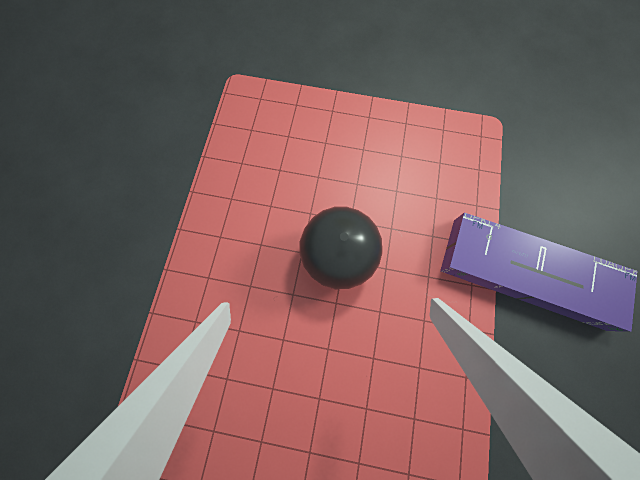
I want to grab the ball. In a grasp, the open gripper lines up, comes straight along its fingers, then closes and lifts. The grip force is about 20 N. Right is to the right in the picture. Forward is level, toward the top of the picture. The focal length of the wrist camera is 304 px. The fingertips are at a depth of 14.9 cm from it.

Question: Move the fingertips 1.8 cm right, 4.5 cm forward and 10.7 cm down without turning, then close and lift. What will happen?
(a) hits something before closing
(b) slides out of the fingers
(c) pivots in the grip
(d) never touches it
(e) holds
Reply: e

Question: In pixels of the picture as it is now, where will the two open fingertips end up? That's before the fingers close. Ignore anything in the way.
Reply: (289, 262) and (402, 260)
